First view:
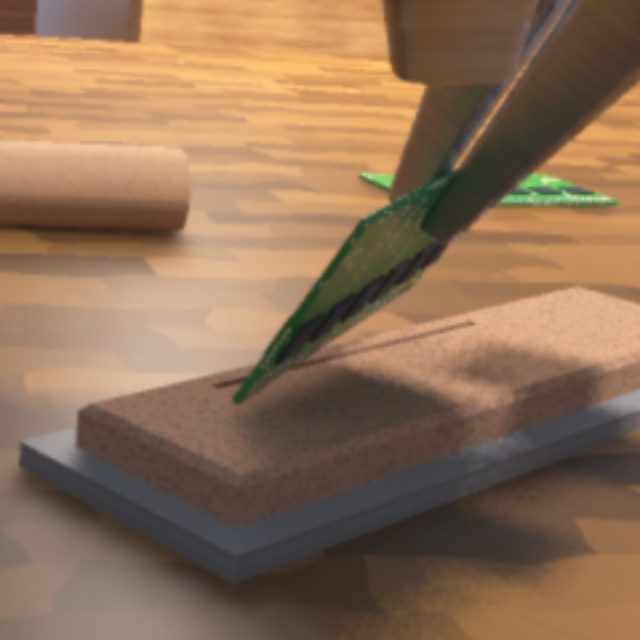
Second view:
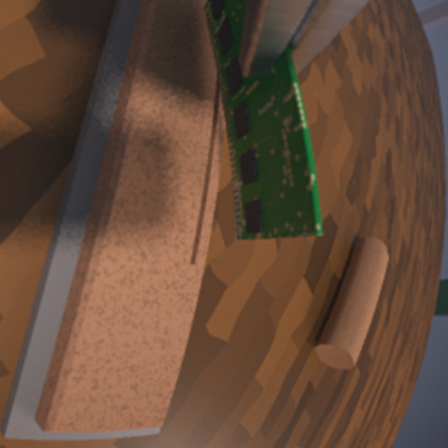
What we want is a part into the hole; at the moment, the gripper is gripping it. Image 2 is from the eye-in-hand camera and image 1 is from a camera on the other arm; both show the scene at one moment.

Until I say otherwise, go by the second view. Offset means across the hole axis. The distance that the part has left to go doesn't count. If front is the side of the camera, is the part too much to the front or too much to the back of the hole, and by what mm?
Too much to the back, 4.9 mm.
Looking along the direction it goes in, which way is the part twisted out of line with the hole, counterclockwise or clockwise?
It's twisted 16.7° counterclockwise out of line.
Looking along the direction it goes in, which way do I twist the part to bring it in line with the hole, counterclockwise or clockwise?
Twist it 16.7° clockwise.
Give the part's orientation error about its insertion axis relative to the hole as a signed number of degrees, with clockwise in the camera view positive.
-16.7°
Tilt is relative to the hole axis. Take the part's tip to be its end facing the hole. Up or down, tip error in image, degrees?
Down 11.9°
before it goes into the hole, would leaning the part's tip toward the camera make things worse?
no
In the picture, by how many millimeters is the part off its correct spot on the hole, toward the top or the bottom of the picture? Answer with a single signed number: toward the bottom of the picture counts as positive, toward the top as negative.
-6.3 mm
